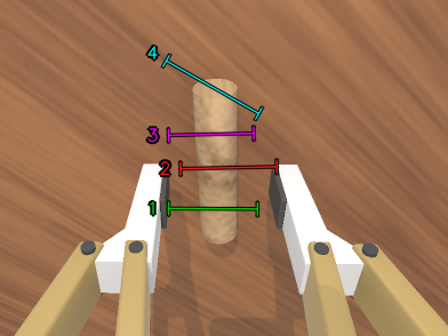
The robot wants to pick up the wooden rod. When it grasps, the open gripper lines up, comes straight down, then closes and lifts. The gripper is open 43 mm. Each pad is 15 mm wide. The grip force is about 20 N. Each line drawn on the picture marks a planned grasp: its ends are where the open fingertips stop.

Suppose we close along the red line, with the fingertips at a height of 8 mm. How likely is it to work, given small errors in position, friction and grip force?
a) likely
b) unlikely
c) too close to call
a
